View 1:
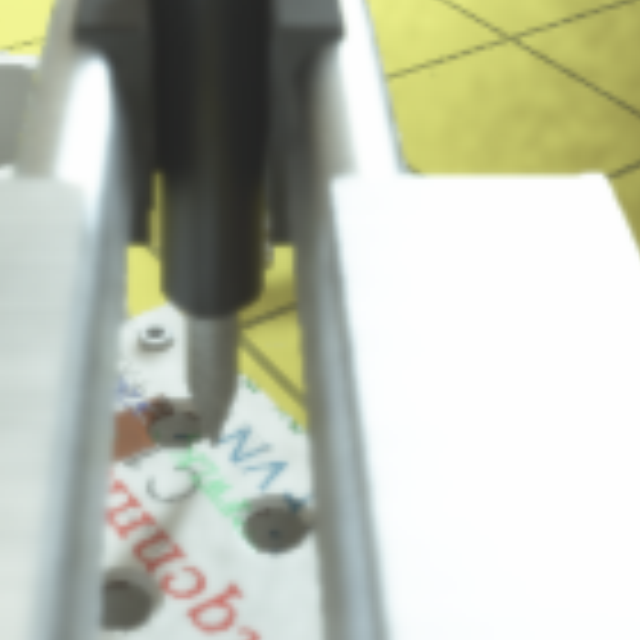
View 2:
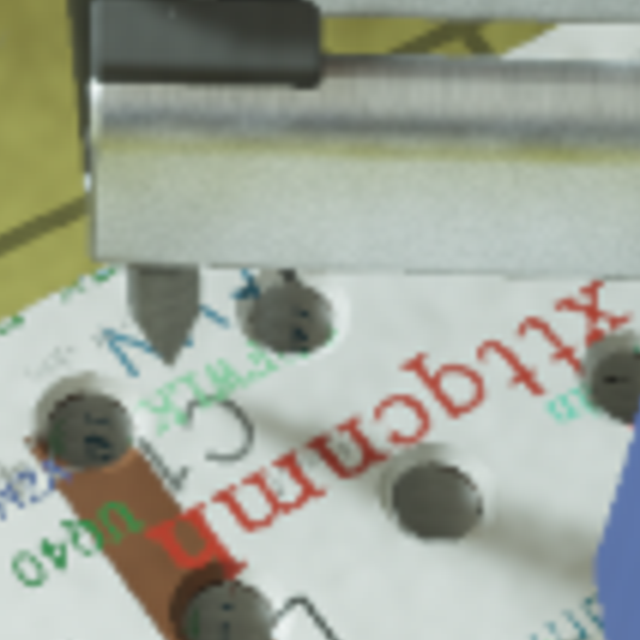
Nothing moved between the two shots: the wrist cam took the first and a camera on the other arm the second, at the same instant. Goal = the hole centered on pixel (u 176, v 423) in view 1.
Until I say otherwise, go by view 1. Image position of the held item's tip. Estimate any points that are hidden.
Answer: [213, 446]
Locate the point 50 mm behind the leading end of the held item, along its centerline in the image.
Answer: [209, 32]
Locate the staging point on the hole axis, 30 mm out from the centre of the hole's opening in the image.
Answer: [172, 210]
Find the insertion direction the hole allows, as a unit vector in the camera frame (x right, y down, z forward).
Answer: [0.00, 0.88, 0.47]
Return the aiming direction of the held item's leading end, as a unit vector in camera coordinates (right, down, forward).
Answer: [0.01, 0.91, 0.41]
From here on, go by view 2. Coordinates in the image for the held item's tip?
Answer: [169, 363]
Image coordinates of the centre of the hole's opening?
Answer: [90, 422]
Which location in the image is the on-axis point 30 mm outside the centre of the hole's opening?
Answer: [96, 208]
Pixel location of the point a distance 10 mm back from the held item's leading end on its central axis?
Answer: [164, 295]
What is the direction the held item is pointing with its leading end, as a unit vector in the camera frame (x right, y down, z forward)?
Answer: [0.09, 0.70, 0.71]
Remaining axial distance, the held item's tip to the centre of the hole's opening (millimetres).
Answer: 2.2 mm
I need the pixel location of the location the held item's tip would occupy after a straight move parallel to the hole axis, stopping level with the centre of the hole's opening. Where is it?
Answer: [168, 378]
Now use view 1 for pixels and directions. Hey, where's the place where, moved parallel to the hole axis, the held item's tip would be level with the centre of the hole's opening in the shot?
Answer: [213, 460]
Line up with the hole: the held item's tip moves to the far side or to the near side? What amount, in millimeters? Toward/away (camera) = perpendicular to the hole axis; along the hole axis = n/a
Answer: Far side, 6.2 mm
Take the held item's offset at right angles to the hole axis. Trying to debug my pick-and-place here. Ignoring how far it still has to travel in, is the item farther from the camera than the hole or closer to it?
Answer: Closer
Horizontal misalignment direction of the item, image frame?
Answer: right
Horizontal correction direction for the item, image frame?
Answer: left
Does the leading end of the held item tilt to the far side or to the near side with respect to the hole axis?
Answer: Near side
